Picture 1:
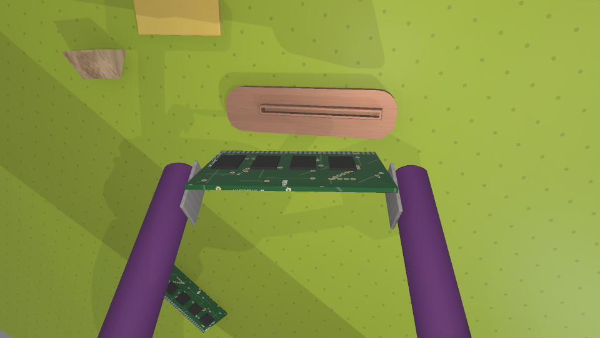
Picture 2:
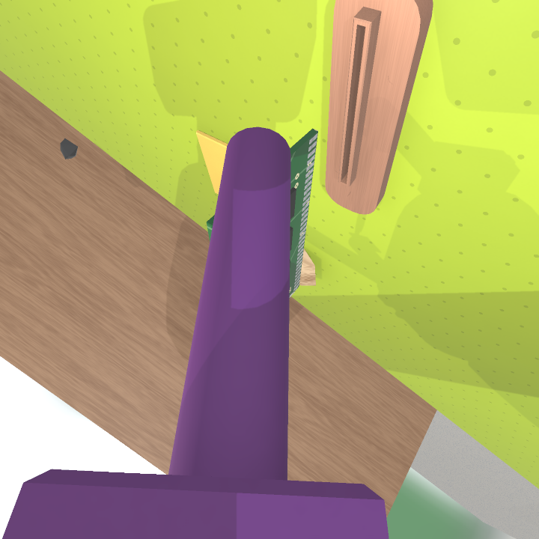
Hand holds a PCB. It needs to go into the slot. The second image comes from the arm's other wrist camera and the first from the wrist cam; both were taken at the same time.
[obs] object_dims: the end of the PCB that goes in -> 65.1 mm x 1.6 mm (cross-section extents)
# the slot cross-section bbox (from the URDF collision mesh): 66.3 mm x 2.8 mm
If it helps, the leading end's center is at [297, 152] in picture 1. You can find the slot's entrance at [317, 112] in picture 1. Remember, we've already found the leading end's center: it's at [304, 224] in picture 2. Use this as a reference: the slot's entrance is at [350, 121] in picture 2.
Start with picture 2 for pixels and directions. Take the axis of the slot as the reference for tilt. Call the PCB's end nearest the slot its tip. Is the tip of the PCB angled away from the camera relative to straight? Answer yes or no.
yes

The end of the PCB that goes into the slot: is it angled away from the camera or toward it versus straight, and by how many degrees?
Away from the camera, 10°

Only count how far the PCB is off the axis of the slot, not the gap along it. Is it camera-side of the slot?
Yes.

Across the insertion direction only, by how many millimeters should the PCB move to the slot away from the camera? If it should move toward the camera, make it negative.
+3.8 mm

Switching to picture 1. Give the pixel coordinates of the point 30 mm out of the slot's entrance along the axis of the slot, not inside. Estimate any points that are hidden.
[305, 123]

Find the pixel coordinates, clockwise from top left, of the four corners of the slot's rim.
[261, 107], [379, 112], [378, 117], [261, 112]

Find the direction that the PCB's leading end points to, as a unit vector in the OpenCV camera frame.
[0.05, -0.34, 0.94]

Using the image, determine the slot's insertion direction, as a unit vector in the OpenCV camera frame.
[0.24, -0.34, 0.91]

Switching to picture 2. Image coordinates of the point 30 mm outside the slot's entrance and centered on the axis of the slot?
[306, 178]

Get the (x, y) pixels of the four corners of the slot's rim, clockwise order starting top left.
[356, 24], [365, 27], [346, 184], [340, 181]

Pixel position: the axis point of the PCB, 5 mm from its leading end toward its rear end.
[295, 234]

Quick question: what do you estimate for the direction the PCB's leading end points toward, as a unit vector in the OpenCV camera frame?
[0.58, -0.65, 0.49]

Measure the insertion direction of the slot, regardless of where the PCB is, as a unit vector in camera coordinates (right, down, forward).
[0.56, -0.76, 0.34]

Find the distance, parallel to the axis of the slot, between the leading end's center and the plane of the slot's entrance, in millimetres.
45.9 mm

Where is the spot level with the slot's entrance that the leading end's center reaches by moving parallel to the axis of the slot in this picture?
[374, 129]

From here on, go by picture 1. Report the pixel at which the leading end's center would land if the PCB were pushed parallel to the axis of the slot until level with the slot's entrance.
[317, 128]
